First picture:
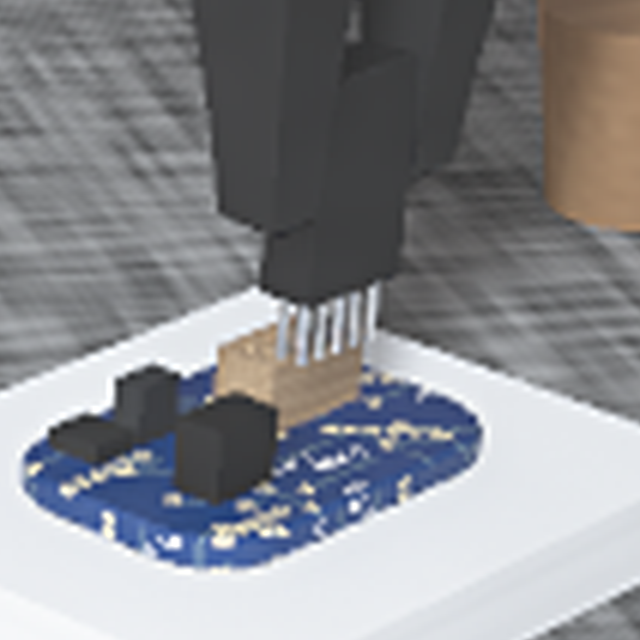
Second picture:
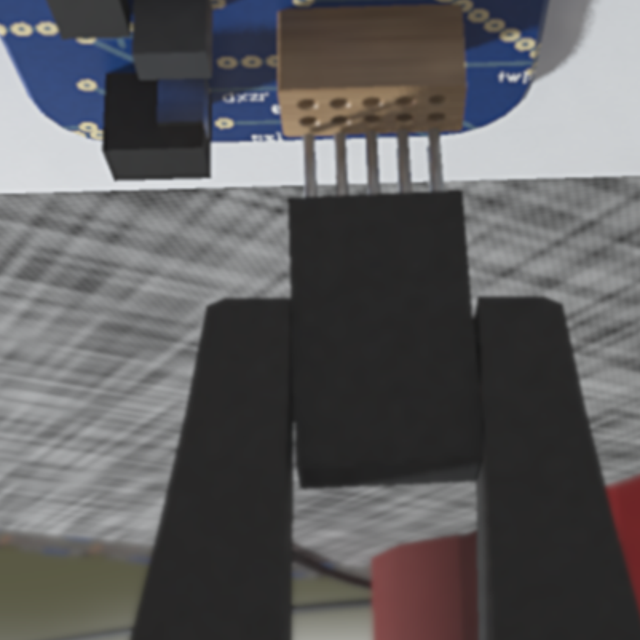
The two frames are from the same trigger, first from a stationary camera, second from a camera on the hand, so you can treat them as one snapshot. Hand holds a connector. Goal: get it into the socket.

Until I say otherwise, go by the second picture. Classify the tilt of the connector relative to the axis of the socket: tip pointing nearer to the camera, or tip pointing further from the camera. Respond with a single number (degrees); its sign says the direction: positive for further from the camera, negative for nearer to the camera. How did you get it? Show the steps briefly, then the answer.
Tip at (371, 142)
20 mm back along its center line: (383, 369)
If it were straight, that would be at (377, 371)
The difference has a component of 1.7 px nearer to the camera
At about 4.47 px/mm, that's 1.7 / 4.47 = 0.4 mm
Its tail end leans asin(0.4 / 20) = 1° that way, so its tip points further from the camera
Final answer: 1

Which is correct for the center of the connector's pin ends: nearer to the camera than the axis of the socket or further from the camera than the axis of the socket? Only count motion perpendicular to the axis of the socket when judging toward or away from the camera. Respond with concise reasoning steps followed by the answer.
The second picture: tip at (371, 142), socket at (372, 111)
The first picture: tip at (325, 347), socket at (291, 337)
Let g be the gap along the axis, d the offset away from the second picture's camera, and s the offset to the right in the second picture
s ≈ -0.2 mm
In the second picture it looks 2.5 mm out along the axis: 0.85 g + 0.52 d = 2.5
In the first picture it looks 3.2 mm across the axis (right is positive): 0.8 d + 0.6 s = 3.2
Solving: g = 0.4 mm, d = 4.2 mm
Final answer: Further
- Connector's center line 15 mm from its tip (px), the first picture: (336, 198)
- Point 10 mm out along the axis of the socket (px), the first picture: (298, 240)
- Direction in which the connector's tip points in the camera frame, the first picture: [-0.01, 0.92, 0.40]
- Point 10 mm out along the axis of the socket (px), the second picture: (375, 225)
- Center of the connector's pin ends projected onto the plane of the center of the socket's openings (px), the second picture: (371, 138)
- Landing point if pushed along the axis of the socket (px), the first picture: (324, 350)
